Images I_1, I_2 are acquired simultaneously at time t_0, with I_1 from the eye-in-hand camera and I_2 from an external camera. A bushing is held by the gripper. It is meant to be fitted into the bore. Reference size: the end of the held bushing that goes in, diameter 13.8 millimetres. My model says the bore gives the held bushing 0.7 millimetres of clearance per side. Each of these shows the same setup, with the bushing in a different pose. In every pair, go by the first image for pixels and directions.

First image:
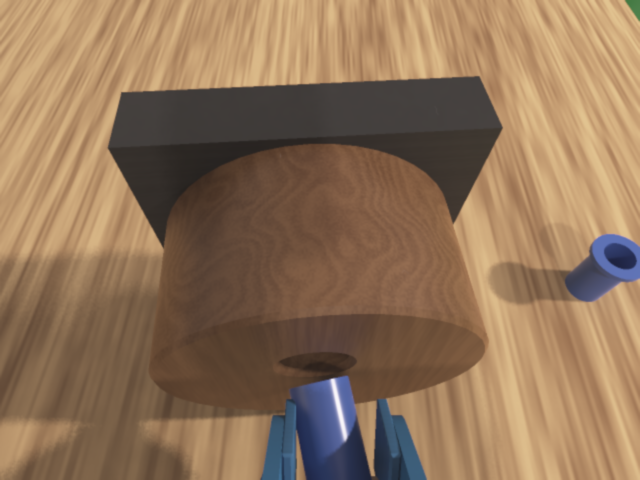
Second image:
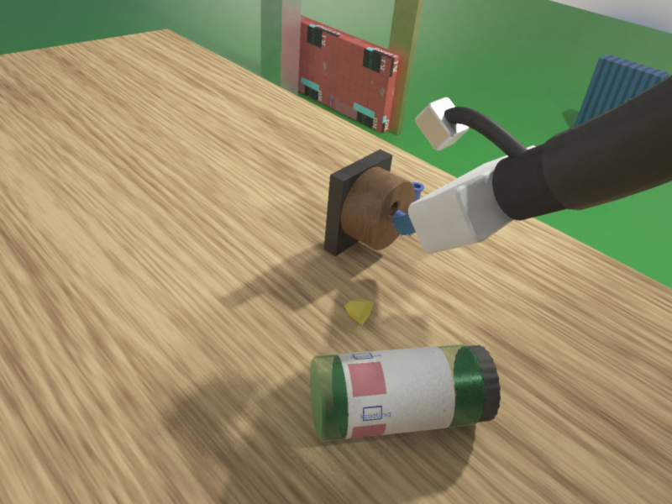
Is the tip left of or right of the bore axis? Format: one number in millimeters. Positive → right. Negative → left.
0.5

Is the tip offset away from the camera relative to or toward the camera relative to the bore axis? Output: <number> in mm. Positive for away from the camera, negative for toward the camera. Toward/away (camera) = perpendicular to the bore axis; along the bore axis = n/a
7.0

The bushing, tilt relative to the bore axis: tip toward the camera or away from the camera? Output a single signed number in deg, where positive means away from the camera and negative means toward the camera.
-13.0

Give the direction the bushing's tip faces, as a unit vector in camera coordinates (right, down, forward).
[-0.21, -0.92, 0.33]

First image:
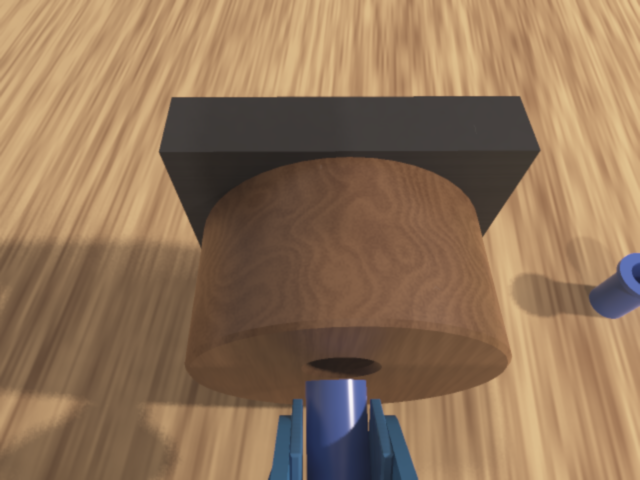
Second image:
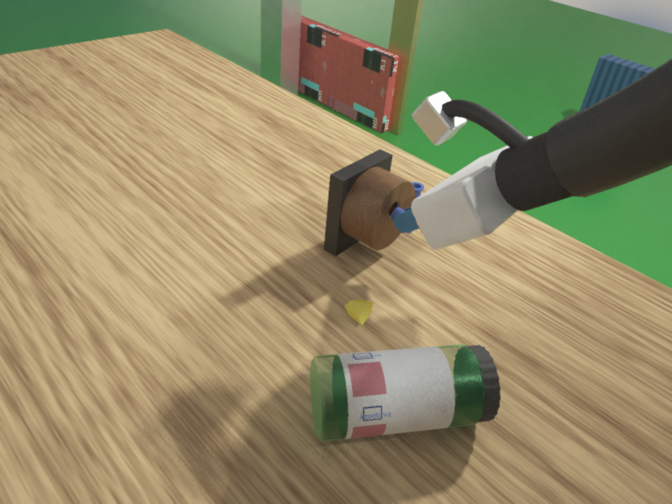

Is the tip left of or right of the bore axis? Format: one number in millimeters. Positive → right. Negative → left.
-1.4

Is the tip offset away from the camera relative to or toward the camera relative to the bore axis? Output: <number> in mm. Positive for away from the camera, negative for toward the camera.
2.4

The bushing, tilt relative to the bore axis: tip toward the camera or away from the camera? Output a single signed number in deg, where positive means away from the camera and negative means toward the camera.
-10.3

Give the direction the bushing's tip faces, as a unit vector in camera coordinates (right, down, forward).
[-0.01, -0.93, 0.36]

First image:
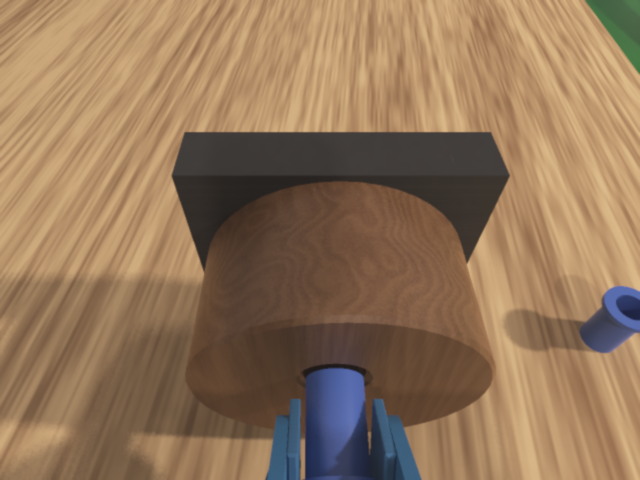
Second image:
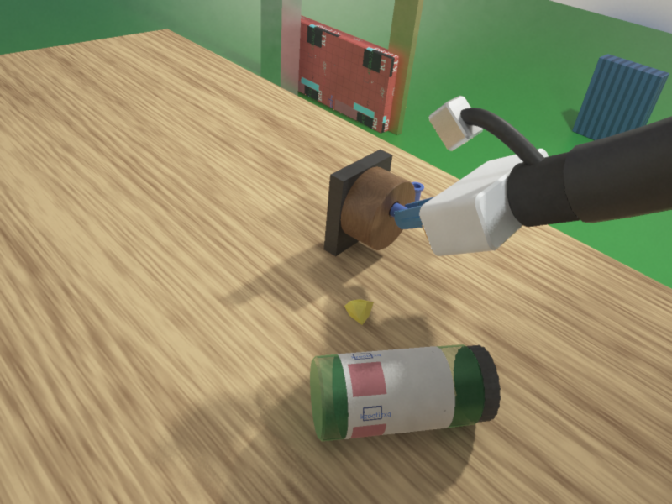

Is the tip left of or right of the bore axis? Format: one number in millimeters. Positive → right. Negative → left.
0.0

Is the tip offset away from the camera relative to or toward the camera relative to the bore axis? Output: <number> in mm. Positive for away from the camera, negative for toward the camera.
0.0

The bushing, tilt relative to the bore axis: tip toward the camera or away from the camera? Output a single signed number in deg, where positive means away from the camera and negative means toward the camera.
0.0

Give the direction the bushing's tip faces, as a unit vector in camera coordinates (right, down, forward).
[0.00, -0.77, 0.63]
